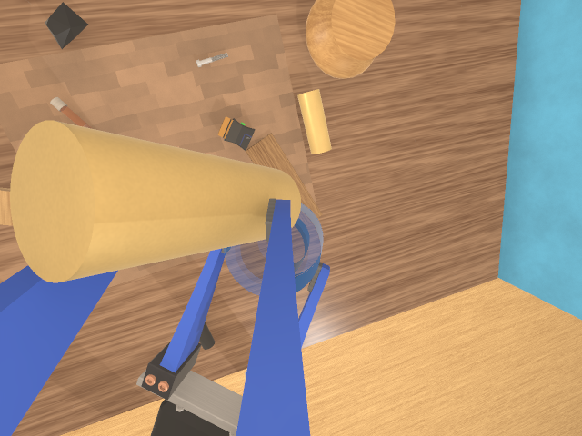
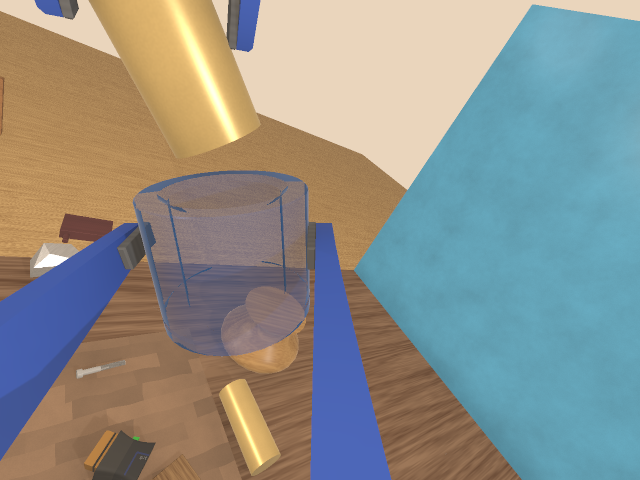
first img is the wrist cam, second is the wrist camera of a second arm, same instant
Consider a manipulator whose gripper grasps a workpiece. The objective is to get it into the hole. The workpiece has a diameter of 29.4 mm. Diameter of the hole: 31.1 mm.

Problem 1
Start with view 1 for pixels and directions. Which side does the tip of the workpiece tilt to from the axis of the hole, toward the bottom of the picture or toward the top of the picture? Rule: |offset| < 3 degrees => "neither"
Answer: neither
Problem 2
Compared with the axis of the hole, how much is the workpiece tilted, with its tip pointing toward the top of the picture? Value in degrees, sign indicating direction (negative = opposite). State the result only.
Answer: -1
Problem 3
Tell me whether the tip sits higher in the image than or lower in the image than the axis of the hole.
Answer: Higher
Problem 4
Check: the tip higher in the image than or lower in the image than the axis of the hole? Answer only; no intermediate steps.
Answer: Higher
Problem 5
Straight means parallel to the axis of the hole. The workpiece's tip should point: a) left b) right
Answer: a
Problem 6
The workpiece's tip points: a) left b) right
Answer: b
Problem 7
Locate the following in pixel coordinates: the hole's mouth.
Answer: x=271, y=249
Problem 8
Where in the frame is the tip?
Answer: x=269, y=203
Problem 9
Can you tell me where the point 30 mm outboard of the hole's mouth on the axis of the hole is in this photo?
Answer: x=253, y=264
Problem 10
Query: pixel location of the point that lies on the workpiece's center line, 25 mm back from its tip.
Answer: x=232, y=203
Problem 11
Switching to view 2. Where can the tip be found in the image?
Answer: x=218, y=139
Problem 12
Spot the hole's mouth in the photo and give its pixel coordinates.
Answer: x=225, y=188
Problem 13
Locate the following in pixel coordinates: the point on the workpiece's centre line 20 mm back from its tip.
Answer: x=188, y=74
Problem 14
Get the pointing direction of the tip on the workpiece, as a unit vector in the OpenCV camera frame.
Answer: [0.30, 0.82, 0.49]
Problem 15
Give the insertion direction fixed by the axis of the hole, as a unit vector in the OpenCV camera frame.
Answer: [0.00, 0.91, 0.42]
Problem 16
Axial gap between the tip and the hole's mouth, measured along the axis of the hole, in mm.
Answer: 10.4 mm
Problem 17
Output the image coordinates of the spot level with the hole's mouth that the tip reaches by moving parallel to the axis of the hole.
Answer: x=222, y=171
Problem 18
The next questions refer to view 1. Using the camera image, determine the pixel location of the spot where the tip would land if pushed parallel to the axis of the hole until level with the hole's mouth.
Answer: x=274, y=202
